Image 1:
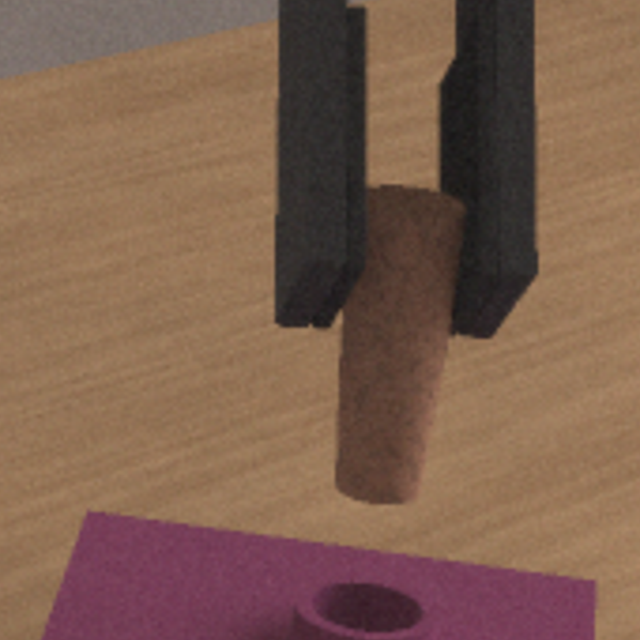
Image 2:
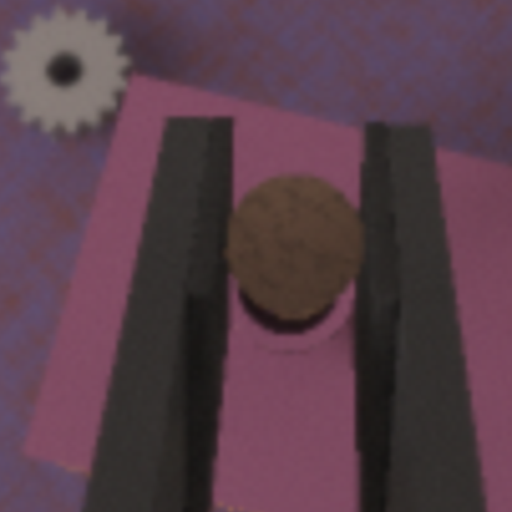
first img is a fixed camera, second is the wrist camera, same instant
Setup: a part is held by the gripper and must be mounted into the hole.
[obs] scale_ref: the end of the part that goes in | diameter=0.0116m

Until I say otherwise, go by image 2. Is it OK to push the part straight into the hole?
Yes. It's lined up and straight, so push it straight in.
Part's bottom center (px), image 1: (377, 488)
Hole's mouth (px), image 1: (366, 607)
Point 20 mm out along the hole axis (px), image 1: (387, 436)
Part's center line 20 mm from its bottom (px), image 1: (397, 313)
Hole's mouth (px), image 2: (288, 281)
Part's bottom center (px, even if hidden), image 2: (292, 270)
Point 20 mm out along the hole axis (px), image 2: (289, 264)
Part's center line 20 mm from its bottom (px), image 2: (293, 254)
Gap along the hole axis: 13.9 mm
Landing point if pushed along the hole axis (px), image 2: (292, 281)
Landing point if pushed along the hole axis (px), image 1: (363, 606)
